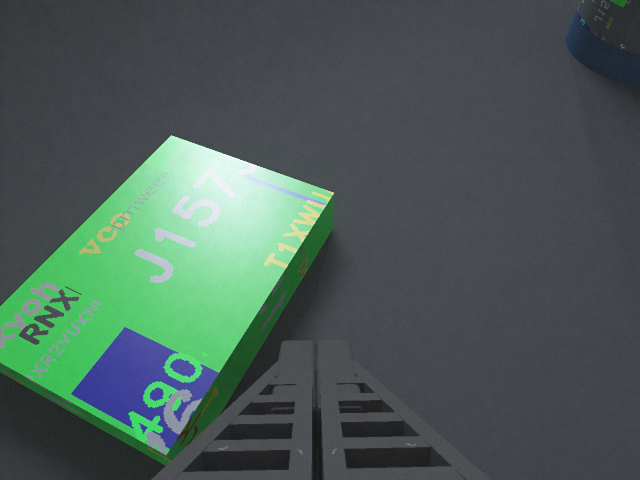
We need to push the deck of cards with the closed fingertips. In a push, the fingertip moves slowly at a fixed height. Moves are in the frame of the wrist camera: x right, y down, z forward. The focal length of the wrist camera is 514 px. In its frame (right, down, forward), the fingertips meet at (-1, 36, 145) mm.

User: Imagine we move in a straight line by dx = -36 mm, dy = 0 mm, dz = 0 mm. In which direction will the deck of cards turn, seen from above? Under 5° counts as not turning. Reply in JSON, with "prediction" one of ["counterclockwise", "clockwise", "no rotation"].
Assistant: {"prediction": "clockwise"}

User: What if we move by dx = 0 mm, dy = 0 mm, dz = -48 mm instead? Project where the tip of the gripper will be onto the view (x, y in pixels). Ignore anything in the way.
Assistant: (314, 433)

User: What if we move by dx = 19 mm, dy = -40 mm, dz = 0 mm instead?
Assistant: (383, 228)

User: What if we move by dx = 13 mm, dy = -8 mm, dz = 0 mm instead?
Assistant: (361, 339)

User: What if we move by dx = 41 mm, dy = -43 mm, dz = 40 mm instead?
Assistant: (430, 221)
